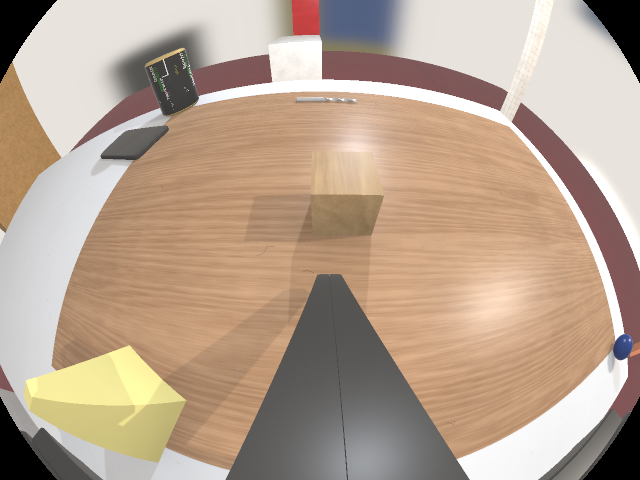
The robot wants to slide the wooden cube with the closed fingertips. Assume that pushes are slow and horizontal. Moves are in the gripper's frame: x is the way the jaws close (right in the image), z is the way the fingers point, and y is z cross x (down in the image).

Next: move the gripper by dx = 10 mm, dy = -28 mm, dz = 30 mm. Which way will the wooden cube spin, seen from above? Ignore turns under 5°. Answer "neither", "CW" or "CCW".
neither
